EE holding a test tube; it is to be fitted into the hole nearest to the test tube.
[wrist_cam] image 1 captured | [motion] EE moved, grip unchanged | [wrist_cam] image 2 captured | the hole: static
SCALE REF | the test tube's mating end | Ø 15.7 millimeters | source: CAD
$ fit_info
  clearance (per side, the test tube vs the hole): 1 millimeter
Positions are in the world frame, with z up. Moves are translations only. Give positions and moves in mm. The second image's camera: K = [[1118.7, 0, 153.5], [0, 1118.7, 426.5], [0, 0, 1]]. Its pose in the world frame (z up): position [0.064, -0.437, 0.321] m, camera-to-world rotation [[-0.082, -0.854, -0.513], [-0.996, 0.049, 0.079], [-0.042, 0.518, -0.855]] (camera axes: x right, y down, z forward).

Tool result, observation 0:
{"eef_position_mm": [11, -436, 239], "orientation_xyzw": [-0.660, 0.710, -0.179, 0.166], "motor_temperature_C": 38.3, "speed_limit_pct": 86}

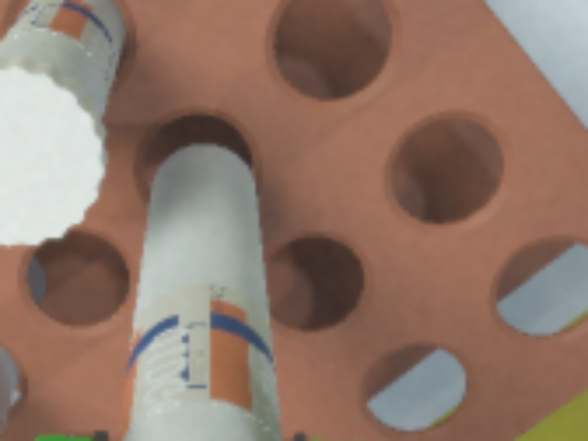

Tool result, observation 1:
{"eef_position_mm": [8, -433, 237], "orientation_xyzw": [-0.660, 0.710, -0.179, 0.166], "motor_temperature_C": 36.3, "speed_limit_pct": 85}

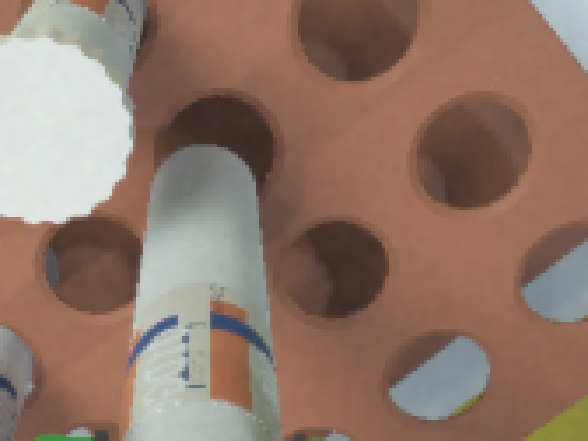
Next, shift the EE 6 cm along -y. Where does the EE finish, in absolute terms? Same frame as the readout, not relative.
[8, -493, 237]
